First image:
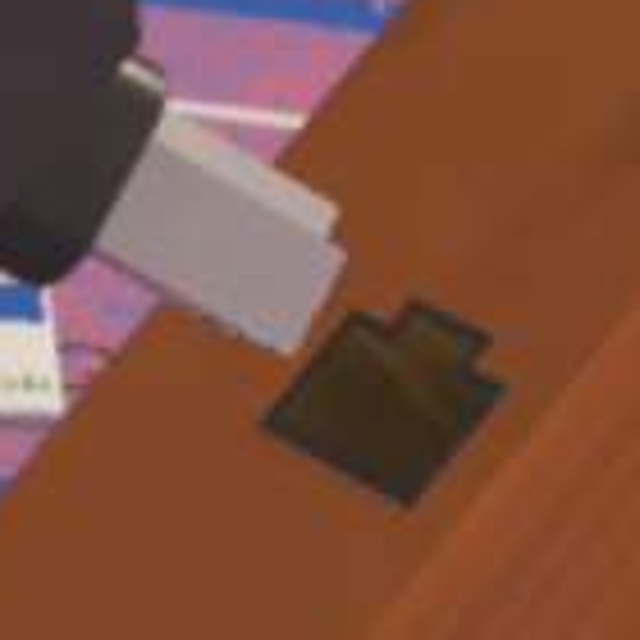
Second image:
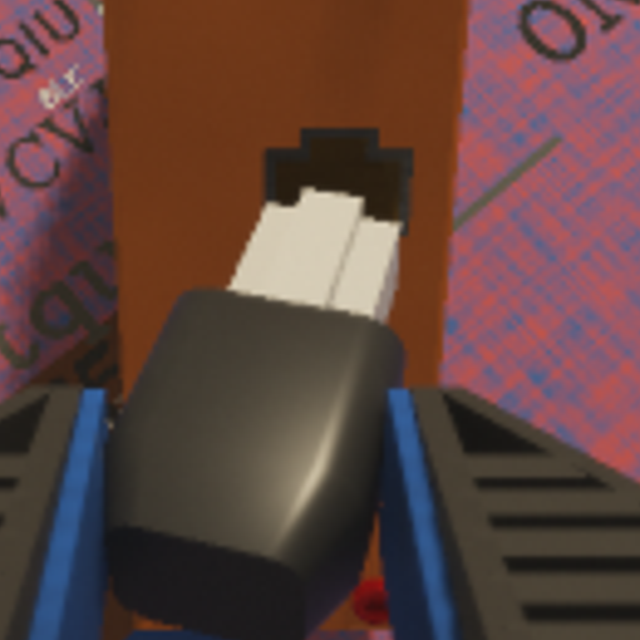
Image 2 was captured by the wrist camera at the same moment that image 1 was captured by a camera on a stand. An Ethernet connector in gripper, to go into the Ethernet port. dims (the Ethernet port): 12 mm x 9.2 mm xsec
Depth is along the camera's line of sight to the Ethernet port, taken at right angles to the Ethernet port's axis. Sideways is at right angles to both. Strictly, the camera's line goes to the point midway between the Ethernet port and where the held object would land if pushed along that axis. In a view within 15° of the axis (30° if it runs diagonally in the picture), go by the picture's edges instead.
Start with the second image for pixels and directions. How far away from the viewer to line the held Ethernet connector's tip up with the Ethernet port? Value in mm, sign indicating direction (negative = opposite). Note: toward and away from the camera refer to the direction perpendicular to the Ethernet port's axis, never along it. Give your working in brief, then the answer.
The second image: tip at x=333, y=241, Ethernet port at x=337, y=192
The first image: tip at x=276, y=289, Ethernet port at x=381, y=406
Let g be the gap along the axis, d the offset away from the second image's camera, and s the offset to the right in the second image
s ≈ -1.1 mm
In the second image it looks 4.1 mm out along the axis: 0.42 g + 0.91 d + 0.01 s = 4.1
In the first image it looks 8.7 mm out along the axis: 0.74 g - 0.28 d - 0.61 s = 8.7
Solving: g = 10.7 mm, d = -0.4 mm
=> 0.4

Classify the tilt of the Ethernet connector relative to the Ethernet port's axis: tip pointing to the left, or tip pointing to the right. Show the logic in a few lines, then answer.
Tip at x=333, y=241
30 mm back along its center line: x=232, y=515
If it were straight, that would be at x=364, y=452
The difference has a component of 144.0 px to the left
At about 15.08 px/mm, that's 144.0 / 15.08 = 9.5 mm
Its back end leans asin(9.5 / 30) = 18° that way, so its tip points to the right
=> right

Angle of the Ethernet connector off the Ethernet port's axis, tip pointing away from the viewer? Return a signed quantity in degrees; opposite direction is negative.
-11
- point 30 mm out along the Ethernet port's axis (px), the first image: x=108, y=92
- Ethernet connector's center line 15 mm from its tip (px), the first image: x=63, y=165
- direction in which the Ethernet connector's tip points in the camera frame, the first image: [0.81, 0.47, 0.34]
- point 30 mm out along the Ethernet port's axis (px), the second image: x=366, y=364
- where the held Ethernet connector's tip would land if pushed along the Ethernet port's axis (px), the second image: x=325, y=190
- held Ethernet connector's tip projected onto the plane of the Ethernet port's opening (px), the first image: x=370, y=397
